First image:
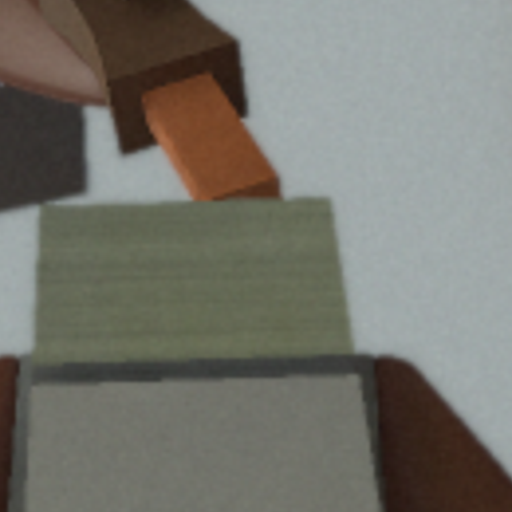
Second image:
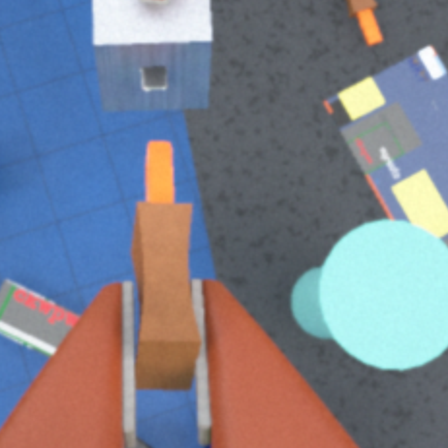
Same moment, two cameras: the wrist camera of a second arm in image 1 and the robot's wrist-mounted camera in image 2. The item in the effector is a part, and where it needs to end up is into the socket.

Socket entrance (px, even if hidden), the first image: (186, 298)
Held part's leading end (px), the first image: (246, 204)
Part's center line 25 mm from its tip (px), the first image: (137, 31)
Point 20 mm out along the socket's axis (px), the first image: (177, 129)
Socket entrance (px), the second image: (154, 78)
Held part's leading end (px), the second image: (158, 155)
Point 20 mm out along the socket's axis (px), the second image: (158, 199)
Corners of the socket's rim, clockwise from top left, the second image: (140, 67), (166, 66), (166, 88), (142, 89)
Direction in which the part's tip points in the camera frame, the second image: [-0.04, -0.71, 0.70]
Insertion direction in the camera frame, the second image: [-0.04, -0.89, 0.46]
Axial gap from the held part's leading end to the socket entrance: 10.6 mm
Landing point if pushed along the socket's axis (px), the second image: (155, 94)
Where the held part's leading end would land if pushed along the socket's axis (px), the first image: (255, 298)

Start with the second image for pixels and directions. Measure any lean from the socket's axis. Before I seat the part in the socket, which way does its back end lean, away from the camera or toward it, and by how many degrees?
Toward the camera, by 18 degrees.

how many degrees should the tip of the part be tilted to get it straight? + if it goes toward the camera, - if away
+18°

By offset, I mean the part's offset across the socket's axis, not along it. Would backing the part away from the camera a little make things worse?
Yes

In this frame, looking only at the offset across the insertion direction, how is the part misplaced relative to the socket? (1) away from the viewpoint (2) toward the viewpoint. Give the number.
1

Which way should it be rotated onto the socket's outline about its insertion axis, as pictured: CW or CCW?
CCW

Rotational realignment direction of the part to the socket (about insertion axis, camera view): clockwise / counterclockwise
counterclockwise

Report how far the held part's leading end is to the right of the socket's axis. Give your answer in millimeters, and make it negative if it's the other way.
0.2

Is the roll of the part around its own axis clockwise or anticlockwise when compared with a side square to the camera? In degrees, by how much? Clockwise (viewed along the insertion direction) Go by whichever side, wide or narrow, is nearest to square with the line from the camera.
Clockwise, 7°

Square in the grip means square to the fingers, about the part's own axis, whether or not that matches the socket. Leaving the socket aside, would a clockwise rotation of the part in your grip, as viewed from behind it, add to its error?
Yes
